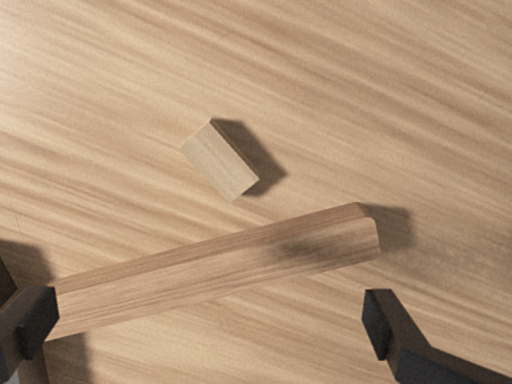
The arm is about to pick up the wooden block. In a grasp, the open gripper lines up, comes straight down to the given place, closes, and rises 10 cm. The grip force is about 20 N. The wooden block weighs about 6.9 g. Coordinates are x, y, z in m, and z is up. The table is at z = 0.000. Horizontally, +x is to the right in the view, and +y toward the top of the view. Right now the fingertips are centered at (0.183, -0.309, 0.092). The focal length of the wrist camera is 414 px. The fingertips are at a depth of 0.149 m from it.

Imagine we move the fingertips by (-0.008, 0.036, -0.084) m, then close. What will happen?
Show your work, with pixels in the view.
Open fingertips: (99, 147) and (309, 151)
Their height above the table: 0.008 m
Way in: clear.
The fingers overlap it by 0.006 m from their tips.
Width at the pads: 0.033 m
Once gripped, the pads press on it about 5° from head-on.
Weight: about 6.9 g
Center of mass: (220, 160), 0.008 m horizontally from the middle of where it's gripped
The pads can hold that.
Answer: It's held firmly, and lifts cleanly.

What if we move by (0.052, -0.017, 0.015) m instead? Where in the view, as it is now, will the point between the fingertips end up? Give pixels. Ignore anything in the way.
(361, 368)

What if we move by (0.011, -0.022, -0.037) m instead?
(243, 295)

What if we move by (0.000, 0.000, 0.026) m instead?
(205, 355)
